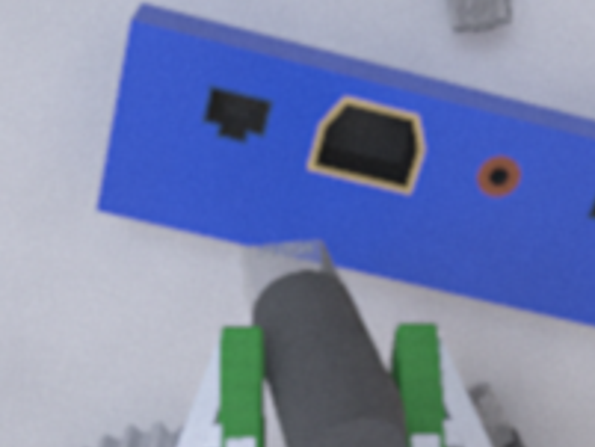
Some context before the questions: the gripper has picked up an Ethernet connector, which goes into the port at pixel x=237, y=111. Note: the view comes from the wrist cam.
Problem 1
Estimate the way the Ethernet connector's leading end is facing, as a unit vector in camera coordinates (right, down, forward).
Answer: [-0.19, -0.50, 0.85]
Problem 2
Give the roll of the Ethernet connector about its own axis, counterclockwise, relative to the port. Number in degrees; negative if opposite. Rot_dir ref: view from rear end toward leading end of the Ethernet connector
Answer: 15
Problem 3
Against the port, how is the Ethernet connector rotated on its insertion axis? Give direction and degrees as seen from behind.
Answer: Anticlockwise 15°
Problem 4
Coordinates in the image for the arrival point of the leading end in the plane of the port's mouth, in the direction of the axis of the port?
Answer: [283, 128]
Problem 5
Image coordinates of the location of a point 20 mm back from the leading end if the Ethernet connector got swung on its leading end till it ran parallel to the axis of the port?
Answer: [281, 329]
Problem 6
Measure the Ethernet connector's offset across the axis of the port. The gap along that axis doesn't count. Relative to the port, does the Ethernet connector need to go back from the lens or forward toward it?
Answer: Forward toward the lens, 2.7 mm.
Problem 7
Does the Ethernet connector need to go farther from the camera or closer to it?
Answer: Closer to the camera, by 2.7 mm.
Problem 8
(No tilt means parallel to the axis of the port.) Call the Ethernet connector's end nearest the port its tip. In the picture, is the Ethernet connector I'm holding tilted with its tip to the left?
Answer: Yes
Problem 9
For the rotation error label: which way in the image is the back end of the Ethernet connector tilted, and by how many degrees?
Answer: Right, 11°
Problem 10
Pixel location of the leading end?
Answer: [281, 263]
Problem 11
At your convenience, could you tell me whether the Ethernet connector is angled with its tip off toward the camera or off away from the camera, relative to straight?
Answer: Toward
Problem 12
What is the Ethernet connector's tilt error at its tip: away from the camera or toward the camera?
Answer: The tip is off by 2° toward the camera.
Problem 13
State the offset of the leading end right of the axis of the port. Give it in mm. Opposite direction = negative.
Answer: 9.2
